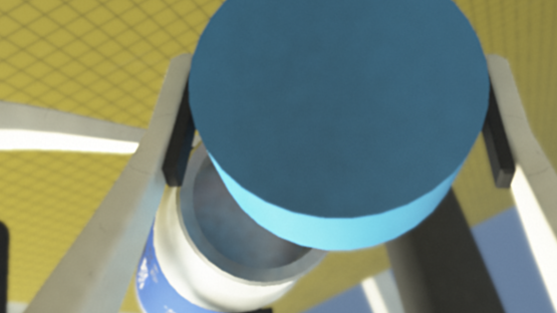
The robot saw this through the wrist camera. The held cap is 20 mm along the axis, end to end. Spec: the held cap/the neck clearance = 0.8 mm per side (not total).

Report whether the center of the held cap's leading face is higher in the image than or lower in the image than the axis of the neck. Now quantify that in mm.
2.6 mm higher
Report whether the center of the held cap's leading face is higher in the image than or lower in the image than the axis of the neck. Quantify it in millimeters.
2.6 mm higher
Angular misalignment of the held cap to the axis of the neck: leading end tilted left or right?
right
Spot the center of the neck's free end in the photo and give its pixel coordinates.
(264, 196)
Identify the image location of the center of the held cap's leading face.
(338, 123)
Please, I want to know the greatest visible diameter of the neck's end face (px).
165
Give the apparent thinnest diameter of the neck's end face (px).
156
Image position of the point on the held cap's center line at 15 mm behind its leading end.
(338, 85)
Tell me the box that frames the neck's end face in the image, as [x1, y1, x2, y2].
[179, 120, 340, 282]
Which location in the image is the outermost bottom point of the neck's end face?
(259, 282)
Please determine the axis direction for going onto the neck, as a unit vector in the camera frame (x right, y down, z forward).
[-0.35, 0.45, 0.82]
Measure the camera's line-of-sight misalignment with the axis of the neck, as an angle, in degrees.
21.8
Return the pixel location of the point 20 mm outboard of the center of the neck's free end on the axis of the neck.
(288, 168)
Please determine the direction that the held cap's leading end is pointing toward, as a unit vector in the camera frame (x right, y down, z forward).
[0.01, 0.47, 0.88]
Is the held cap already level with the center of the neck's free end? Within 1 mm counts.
no
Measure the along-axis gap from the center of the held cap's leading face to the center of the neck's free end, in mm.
39.1
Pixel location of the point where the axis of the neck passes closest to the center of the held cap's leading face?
(318, 133)
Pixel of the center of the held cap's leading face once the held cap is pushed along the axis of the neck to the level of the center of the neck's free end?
(280, 187)
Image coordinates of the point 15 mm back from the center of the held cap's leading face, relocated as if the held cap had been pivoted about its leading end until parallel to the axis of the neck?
(371, 87)
